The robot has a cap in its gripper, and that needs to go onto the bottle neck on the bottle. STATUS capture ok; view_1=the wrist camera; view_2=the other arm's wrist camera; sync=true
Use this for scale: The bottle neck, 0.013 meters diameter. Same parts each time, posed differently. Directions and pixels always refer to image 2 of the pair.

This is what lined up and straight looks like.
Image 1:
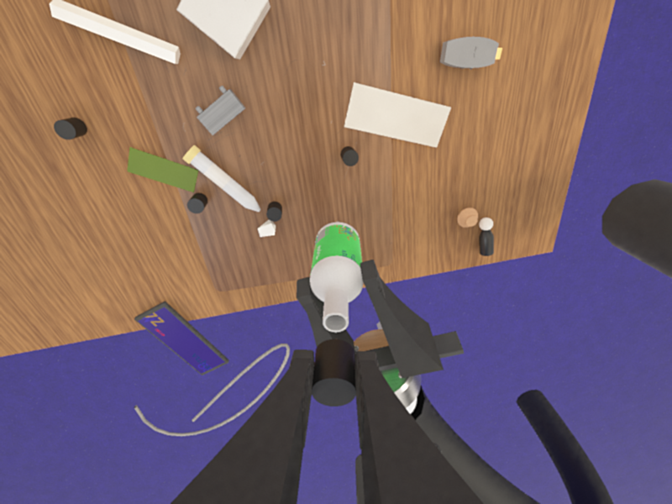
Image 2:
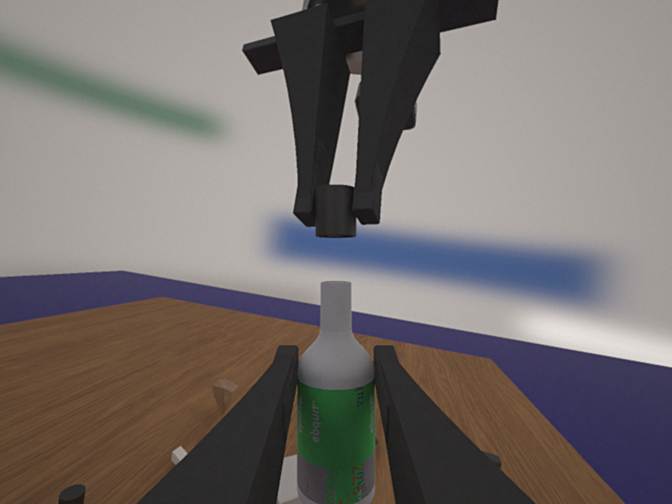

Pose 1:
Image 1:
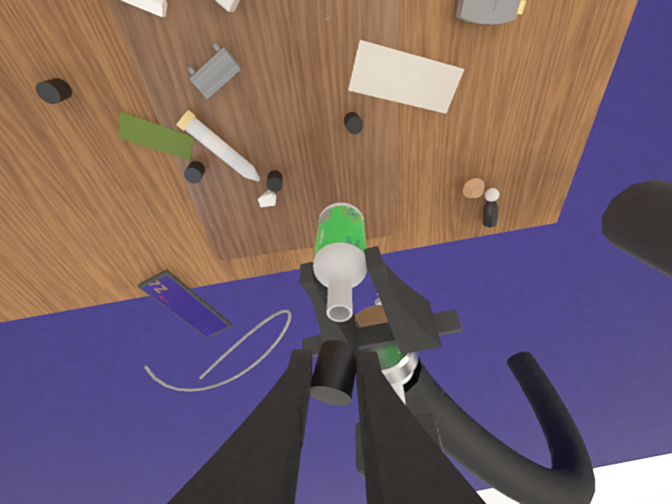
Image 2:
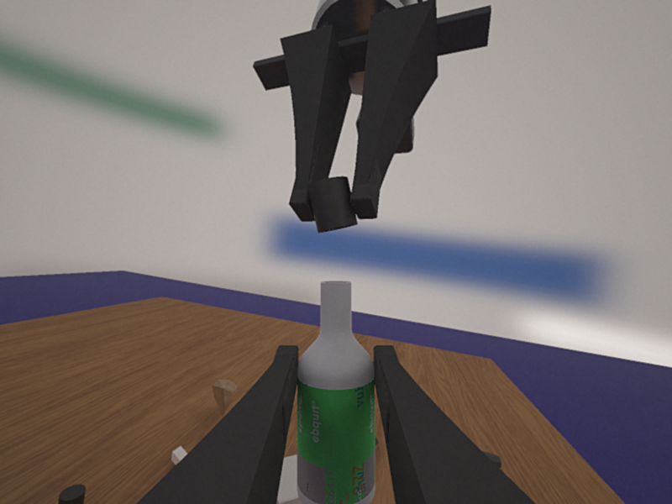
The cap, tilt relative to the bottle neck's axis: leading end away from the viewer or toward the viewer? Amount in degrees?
3° away
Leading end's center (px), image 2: [337, 228]
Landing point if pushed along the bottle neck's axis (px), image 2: [337, 281]
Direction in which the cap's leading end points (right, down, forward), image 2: [0.21, 0.98, 0.03]
